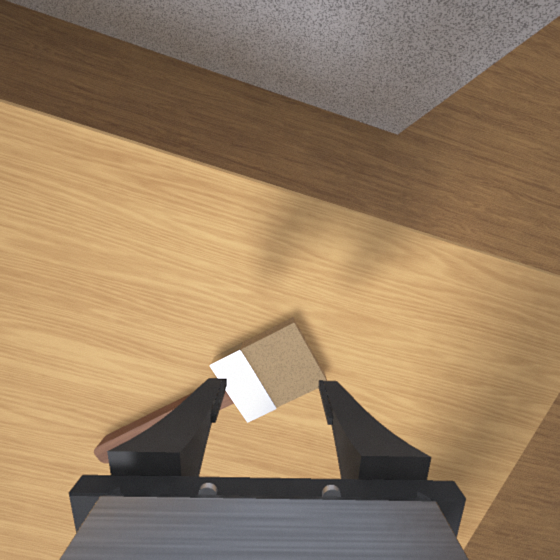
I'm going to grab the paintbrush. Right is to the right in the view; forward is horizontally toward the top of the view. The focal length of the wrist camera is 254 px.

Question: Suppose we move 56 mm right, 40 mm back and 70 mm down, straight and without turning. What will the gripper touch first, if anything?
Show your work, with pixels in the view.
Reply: Path of the gripper's tip: (273, 382) to (342, 372)
Height above the table: 65 mm to -5 mm
After 75 mm, a finger hits the paintbrush at (298, 375).
Answer: The paintbrush

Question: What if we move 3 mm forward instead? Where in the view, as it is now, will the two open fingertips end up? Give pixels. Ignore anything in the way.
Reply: (227, 376) and (318, 378)

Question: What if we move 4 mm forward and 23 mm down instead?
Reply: (234, 352) and (312, 354)

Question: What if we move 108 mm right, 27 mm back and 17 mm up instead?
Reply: (444, 449) and (540, 451)

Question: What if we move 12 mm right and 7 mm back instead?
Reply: (250, 392) and (339, 394)
